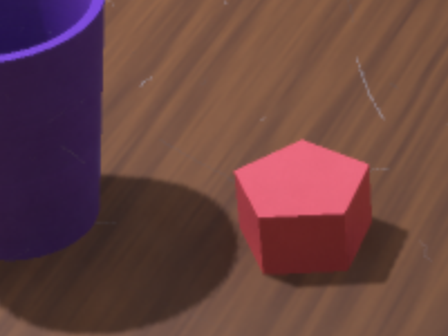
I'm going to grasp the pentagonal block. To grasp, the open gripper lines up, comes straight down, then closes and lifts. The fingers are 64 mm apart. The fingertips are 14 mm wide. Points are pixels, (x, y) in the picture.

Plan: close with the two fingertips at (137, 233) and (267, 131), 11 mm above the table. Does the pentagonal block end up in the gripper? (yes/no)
no
